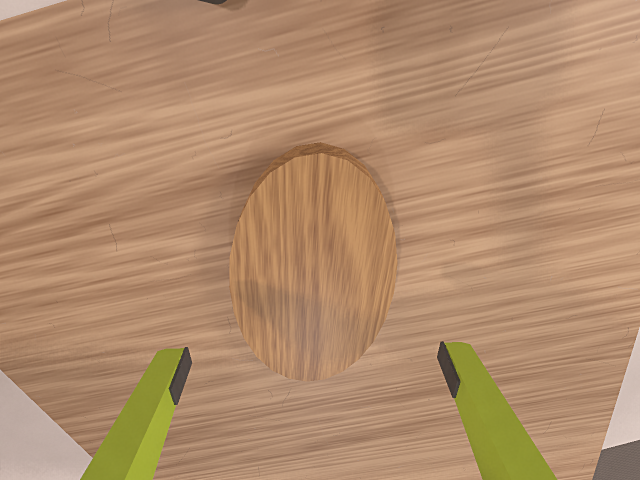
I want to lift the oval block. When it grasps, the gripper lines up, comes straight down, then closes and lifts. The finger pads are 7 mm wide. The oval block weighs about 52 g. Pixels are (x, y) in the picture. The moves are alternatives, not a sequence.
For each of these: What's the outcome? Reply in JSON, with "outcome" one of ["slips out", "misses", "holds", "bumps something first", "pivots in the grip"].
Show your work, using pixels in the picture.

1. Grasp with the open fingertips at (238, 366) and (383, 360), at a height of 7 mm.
Way in: clear.
The fingers overlap it by 7 mm from their tips.
They meet a corner or a slope.
That's too steep for friction to hold.
Answer: {"outcome": "slips out"}

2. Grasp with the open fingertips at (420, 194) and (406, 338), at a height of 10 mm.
Way in: clear.
Between the pads: nothing. They close 4 mm to the side of it.
Answer: {"outcome": "misses"}

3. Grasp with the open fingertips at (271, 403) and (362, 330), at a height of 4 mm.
Way in: a finger hits the oval block at (368, 346).
Answer: {"outcome": "bumps something first"}

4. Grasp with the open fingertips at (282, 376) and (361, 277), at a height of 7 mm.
Way in: a finger hits the oval block at (370, 288).
Answer: {"outcome": "bumps something first"}
